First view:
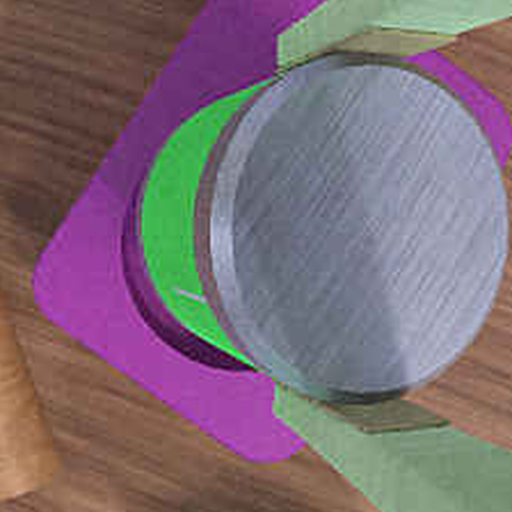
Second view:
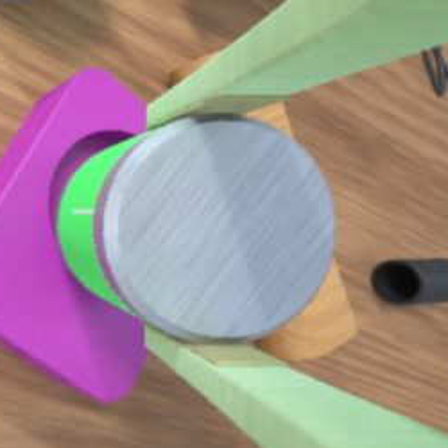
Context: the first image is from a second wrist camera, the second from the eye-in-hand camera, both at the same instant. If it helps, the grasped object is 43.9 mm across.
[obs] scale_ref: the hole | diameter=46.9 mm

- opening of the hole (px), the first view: (246, 247)
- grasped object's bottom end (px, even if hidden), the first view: (254, 222)
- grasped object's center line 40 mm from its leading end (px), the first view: (360, 228)
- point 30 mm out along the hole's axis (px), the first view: (252, 275)
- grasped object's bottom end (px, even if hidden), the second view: (131, 224)
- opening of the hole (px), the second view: (119, 207)
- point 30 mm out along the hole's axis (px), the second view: (201, 195)
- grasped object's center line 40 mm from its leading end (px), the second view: (208, 228)
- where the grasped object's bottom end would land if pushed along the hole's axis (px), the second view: (116, 225)
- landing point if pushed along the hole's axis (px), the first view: (253, 219)

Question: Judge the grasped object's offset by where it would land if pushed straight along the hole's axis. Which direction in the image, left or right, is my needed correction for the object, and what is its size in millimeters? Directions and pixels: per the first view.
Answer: Left, 1.0 mm

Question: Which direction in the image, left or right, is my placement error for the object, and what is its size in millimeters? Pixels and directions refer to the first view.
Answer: Right, 1.0 mm

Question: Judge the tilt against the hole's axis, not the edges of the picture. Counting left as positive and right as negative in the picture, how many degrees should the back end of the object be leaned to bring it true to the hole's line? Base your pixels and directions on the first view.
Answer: 17.7°

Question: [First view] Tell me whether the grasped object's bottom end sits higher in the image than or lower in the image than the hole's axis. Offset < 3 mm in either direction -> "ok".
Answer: higher

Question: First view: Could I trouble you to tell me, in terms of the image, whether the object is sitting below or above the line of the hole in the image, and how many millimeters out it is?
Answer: Above, 5.3 mm

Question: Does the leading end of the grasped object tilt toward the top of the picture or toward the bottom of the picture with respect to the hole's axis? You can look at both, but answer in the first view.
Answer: down
